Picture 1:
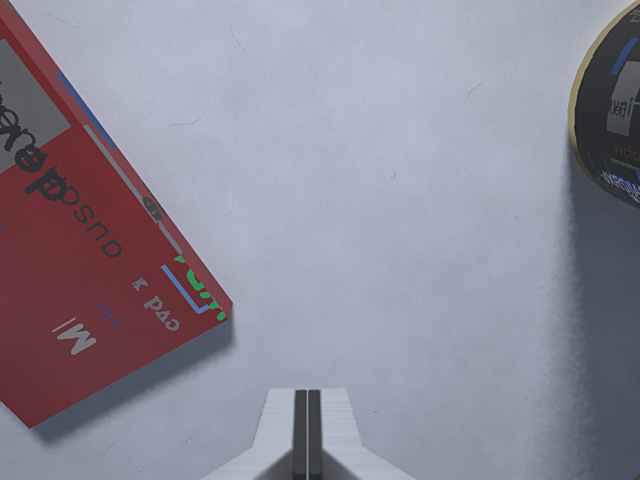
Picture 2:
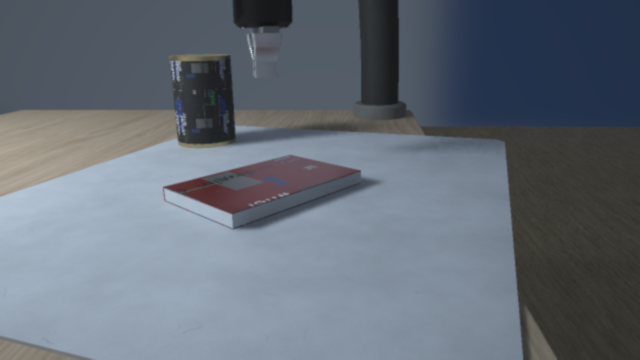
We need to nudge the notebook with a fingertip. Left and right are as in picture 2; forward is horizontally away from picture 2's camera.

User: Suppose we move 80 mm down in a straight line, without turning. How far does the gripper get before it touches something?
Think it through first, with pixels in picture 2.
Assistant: Path of the gripper's tip: (265, 76) to (268, 150)
Height above the table: 91 mm to 11 mm
Nothing is in the way.
Answer: All the way
